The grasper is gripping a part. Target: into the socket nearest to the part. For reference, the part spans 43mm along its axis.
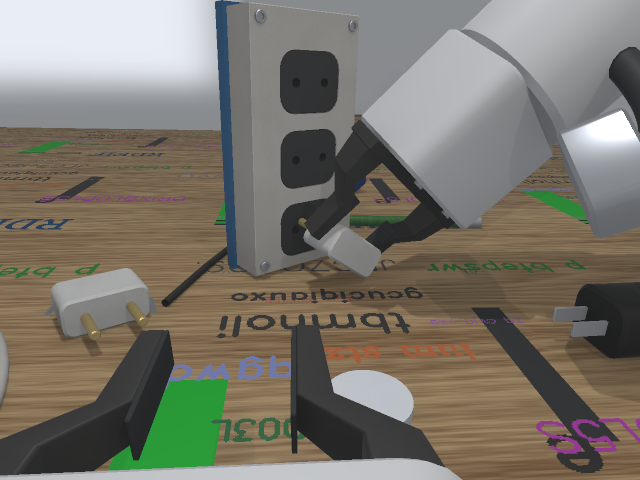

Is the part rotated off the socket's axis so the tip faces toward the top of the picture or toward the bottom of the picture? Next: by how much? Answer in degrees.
Up, 4.5 deg

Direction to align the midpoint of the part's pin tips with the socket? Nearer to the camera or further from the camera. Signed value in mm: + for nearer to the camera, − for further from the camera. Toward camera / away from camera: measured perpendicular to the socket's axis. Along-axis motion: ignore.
+2

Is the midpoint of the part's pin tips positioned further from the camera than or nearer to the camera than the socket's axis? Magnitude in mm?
Further, 2 mm

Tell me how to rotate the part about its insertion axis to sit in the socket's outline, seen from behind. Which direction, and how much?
Counterclockwise, 35.9 degrees

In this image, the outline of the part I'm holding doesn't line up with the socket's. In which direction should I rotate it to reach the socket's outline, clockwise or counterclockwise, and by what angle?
Counterclockwise, 35.9°.

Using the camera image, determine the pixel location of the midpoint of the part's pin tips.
(311, 228)

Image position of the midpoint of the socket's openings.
(308, 227)

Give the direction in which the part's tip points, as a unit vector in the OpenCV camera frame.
[-0.57, -0.34, 0.74]

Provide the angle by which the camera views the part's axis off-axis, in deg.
40.3 deg

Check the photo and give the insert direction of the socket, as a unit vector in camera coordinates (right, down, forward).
[-0.63, -0.28, 0.72]

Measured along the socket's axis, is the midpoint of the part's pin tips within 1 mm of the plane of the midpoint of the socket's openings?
Yes

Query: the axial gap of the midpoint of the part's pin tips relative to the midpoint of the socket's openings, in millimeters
1 mm

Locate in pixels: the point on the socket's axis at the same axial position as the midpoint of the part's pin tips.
(309, 227)

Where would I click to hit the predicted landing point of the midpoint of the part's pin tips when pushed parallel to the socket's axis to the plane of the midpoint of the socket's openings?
(310, 227)

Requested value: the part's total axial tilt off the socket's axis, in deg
4.9 deg
